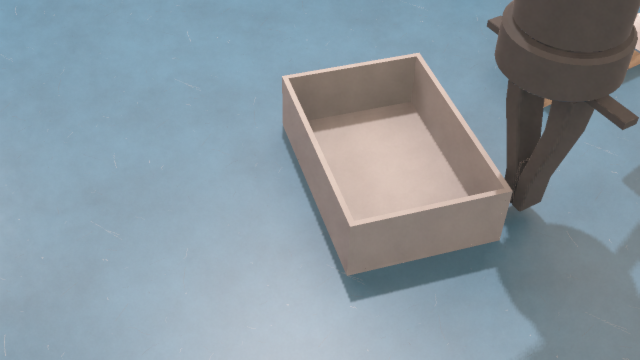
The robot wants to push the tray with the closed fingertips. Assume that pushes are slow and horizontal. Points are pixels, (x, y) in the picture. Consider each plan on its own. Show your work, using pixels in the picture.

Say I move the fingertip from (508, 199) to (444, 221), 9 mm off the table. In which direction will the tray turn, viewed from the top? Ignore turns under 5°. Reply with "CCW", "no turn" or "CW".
Center of mass: (385, 161)
Looking along the push, its line passes 64 mm left of the center of mass.
Pushing on the left turns it clockwise.
Answer: CW

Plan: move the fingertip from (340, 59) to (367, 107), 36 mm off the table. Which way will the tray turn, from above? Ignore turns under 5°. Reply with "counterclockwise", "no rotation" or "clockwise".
Center of mass: (385, 161)
The line of the push goes through the center of mass.
That leaves almost no lever to turn it.
Answer: no rotation
